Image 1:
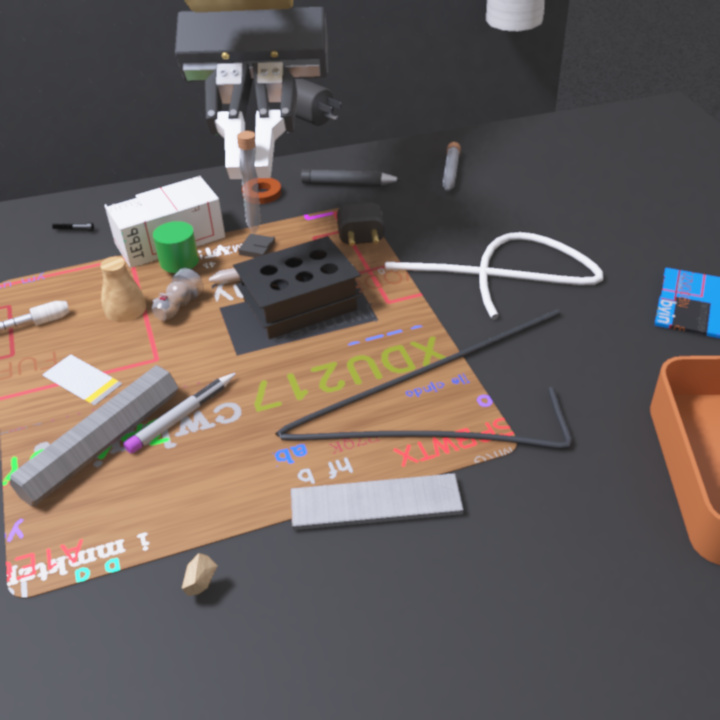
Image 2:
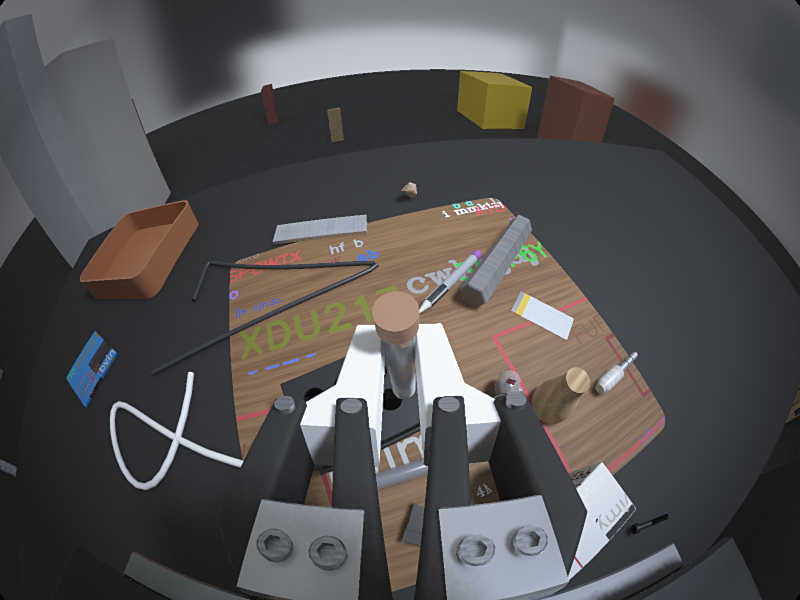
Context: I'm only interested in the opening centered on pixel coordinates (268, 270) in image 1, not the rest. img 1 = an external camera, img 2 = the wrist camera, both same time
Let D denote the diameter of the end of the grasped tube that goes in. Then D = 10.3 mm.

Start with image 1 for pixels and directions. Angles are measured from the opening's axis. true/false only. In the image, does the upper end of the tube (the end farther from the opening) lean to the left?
false
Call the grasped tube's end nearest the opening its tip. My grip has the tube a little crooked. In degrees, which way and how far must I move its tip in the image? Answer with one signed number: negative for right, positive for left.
-3°
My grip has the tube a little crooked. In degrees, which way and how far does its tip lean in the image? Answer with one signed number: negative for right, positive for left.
3°
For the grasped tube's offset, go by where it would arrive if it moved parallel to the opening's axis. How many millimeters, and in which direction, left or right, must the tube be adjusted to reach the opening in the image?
6.6 mm, right
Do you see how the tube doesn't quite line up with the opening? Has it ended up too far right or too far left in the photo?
It's ended up too far left.
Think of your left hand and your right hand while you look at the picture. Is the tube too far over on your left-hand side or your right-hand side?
It's too far over on the left-hand side.
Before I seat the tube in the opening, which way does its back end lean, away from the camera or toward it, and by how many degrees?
Away from the camera, by 3 degrees.
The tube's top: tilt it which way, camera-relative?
Toward the camera.
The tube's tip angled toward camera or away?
toward
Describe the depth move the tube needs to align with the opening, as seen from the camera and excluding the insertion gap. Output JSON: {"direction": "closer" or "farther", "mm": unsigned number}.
{"direction": "closer", "mm": 8.3}
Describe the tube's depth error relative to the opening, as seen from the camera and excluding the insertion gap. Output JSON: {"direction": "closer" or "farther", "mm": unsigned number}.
{"direction": "farther", "mm": 8.3}
